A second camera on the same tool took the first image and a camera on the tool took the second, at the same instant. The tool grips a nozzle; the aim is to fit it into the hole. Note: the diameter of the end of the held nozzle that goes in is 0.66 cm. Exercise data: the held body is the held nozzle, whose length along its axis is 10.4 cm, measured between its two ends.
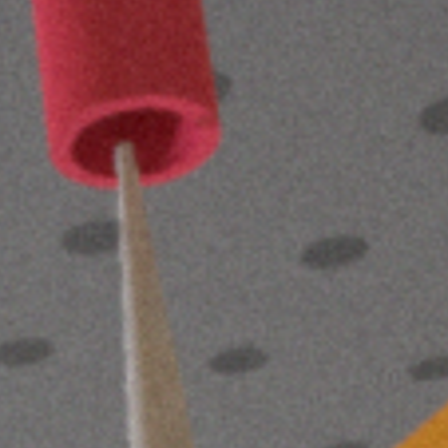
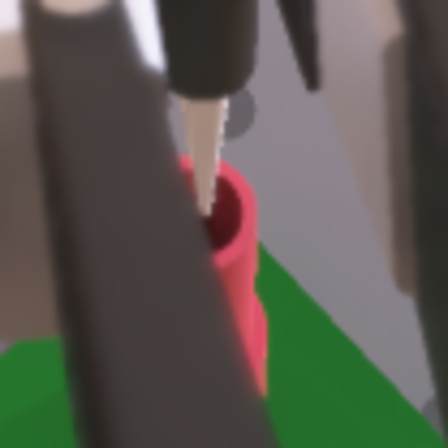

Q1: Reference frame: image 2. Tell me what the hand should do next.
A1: It's lined up and straight, so slide it straight in.
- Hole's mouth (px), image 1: (135, 144)
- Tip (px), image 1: (124, 147)
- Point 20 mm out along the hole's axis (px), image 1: (162, 356)
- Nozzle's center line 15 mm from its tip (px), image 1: (144, 304)
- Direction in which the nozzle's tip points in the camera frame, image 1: [-0.10, -0.96, 0.28]
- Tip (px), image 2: (205, 210)
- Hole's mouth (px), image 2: (197, 211)
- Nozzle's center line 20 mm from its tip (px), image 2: (204, 135)
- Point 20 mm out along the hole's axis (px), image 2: (195, 137)
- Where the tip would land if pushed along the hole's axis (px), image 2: (205, 210)
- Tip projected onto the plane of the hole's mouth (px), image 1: (124, 145)
